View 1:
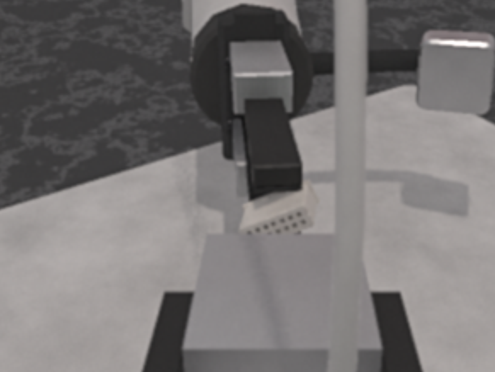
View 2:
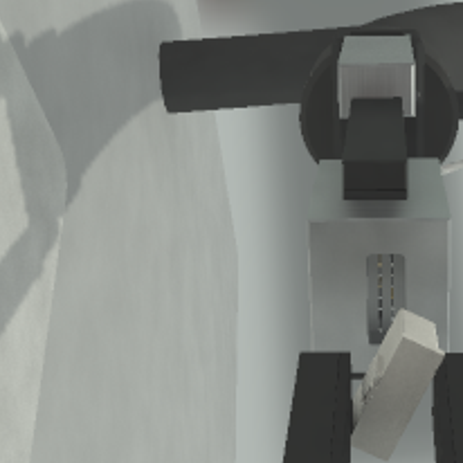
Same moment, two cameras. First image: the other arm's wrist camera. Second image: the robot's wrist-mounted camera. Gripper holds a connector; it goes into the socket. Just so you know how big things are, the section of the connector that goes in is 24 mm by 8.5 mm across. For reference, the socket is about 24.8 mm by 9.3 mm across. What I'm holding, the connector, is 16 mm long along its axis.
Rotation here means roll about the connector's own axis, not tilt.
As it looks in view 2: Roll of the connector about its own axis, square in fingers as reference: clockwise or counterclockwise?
Clockwise
